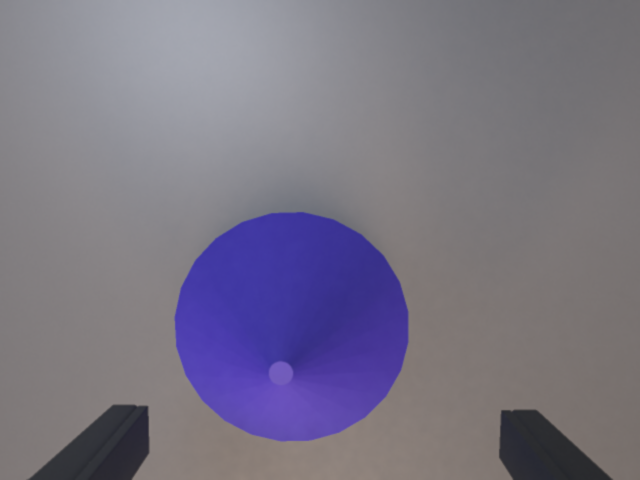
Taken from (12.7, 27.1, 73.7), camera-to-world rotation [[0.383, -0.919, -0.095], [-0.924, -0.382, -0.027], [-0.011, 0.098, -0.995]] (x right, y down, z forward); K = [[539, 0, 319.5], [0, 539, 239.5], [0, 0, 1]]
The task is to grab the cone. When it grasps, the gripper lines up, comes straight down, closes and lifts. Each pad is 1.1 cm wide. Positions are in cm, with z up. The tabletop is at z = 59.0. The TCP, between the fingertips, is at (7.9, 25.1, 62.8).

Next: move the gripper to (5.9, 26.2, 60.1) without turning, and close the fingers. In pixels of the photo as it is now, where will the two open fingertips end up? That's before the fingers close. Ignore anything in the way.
(119, 436) and (399, 440)

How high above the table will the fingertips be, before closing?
1.1 cm

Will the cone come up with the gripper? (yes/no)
no

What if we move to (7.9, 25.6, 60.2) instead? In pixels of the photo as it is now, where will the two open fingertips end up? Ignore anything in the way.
(165, 377) and (450, 381)

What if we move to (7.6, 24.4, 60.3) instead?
(204, 407) and (491, 411)
